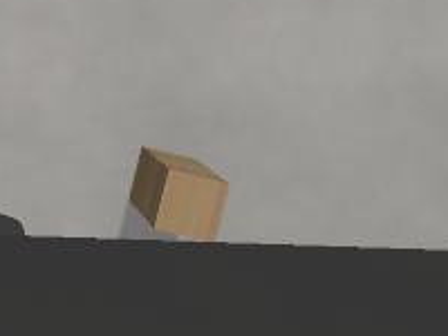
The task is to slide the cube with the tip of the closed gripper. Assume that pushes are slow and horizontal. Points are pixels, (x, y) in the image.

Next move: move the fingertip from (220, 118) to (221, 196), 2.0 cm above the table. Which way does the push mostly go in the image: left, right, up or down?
down

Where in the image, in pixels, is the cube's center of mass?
(176, 192)

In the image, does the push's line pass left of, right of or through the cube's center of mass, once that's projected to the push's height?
Right of it

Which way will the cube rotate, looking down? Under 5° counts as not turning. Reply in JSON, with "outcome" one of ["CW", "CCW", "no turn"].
{"outcome": "CW"}
